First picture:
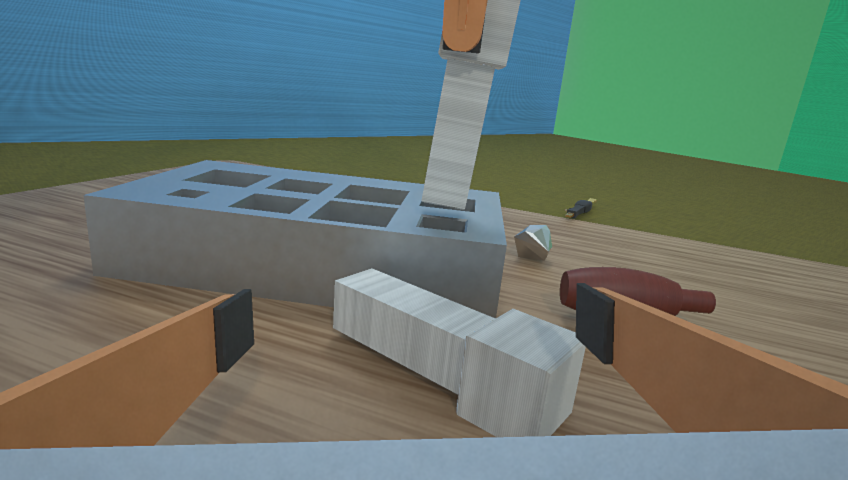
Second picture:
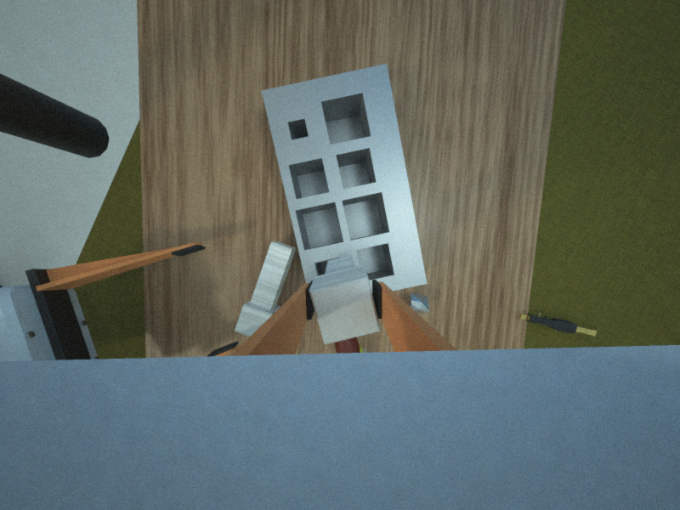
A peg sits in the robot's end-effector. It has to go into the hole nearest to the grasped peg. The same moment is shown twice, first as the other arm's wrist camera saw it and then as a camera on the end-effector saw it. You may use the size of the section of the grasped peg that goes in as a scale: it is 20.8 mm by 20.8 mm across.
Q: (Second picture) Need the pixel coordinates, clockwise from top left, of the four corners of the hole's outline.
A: x=315, y=263, x=338, y=258, x=343, y=281, x=320, y=285
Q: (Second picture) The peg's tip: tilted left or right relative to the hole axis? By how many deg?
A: left, 1°
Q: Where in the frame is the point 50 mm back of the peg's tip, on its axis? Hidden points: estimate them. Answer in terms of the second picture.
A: x=343, y=285
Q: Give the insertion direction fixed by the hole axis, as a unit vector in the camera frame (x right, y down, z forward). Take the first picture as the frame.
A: [-0.09, 0.95, 0.31]
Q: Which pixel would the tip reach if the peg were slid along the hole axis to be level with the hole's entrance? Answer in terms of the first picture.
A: x=442, y=216
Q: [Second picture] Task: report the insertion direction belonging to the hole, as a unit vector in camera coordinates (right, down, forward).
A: [-0.02, -0.09, 1.00]
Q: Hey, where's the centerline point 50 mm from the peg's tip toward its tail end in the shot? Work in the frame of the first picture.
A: x=464, y=97
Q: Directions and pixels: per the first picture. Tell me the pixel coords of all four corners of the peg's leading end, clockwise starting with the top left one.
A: x=425, y=193, x=463, y=200, x=463, y=209, x=422, y=202
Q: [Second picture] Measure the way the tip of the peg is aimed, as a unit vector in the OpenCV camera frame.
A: [-0.04, -0.18, 0.98]
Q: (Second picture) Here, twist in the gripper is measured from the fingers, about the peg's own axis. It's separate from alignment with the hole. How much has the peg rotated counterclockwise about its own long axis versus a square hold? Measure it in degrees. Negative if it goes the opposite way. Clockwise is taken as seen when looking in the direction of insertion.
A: 13
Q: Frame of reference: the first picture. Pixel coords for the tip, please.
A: x=443, y=201
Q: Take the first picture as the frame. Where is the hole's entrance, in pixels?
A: x=443, y=222
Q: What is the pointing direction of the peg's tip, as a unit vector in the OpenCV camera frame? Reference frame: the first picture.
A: [-0.18, 0.93, 0.31]
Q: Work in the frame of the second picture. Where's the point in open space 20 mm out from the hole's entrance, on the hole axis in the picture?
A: x=328, y=275
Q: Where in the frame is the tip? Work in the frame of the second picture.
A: x=342, y=269
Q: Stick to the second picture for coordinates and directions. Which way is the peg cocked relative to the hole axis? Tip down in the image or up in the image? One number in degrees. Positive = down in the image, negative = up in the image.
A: -5
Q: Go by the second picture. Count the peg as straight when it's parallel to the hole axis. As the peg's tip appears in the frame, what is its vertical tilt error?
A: Tip tilted up
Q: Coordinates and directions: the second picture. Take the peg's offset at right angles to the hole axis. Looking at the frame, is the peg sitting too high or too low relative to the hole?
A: Too high
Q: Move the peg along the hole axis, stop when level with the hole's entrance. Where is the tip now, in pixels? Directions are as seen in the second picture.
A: x=342, y=268
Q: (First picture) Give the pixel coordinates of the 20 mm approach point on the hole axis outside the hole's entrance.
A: x=447, y=181
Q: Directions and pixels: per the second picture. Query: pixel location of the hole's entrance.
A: x=329, y=272
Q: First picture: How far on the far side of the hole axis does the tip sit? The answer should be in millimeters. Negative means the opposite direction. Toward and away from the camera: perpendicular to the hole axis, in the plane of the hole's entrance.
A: 12
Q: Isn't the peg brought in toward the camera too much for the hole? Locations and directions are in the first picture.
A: No
